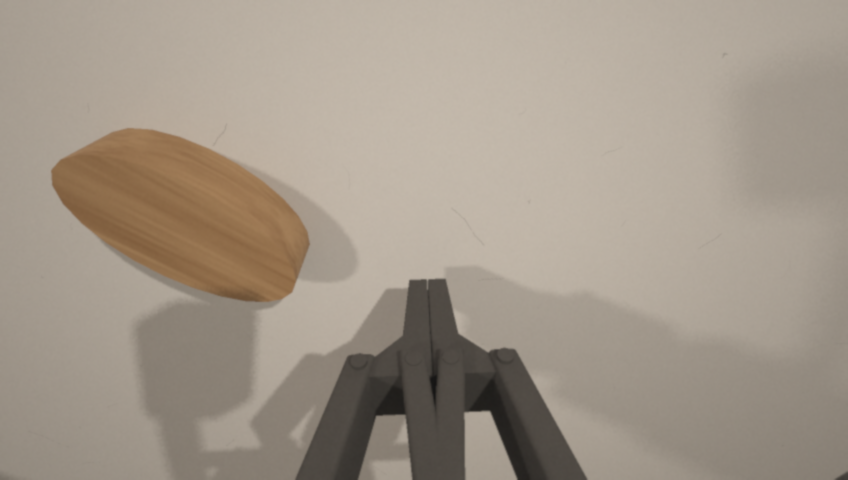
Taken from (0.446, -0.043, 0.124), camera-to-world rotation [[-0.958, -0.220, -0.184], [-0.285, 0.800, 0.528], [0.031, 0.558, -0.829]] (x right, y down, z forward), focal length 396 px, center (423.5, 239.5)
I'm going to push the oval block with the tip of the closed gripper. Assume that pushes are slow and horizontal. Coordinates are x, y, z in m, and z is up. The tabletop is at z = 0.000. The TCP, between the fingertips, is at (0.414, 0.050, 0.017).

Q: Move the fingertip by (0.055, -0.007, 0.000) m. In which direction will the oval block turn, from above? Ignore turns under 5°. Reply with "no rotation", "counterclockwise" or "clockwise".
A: no rotation

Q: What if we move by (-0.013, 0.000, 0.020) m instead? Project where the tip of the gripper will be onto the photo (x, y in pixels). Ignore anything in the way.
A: (467, 347)

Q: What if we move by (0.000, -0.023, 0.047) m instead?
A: (464, 365)
